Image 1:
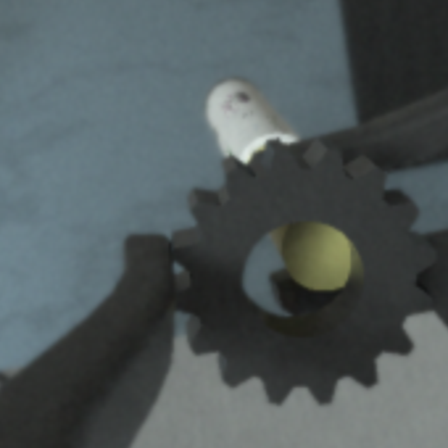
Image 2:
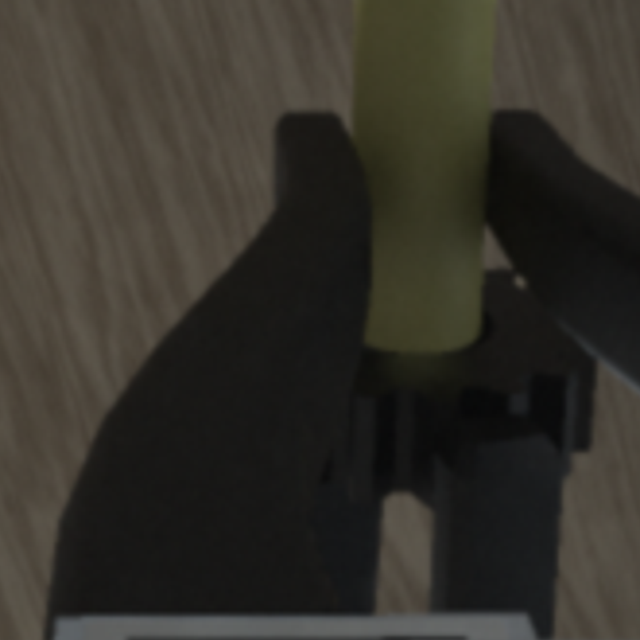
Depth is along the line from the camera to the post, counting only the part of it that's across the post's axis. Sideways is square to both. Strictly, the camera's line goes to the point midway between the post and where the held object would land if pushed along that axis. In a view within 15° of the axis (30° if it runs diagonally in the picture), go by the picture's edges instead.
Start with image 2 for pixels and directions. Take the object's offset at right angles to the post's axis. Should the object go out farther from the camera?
No
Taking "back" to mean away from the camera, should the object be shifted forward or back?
forward
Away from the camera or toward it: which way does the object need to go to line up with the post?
toward
